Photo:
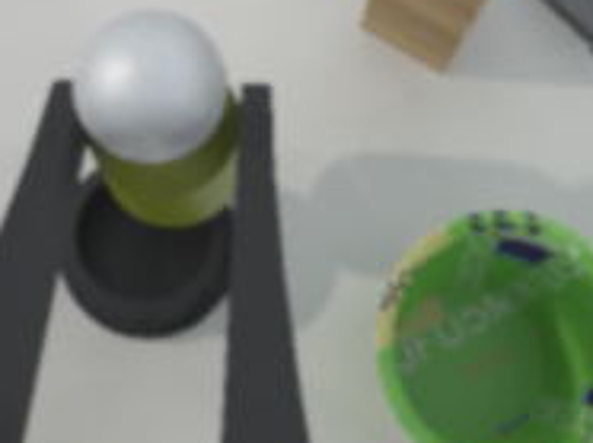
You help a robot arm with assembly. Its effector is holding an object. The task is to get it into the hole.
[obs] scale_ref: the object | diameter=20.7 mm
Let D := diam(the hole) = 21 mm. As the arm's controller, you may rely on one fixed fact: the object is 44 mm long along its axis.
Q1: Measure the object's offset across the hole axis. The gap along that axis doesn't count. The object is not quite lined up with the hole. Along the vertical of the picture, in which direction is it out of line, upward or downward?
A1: Upward
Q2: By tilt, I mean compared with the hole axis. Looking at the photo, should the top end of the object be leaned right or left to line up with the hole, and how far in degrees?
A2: Right, 2°
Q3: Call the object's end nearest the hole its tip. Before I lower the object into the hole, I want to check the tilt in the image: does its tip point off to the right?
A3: Yes
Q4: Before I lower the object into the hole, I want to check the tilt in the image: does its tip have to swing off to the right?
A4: No
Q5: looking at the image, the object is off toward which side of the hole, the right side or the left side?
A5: the right side
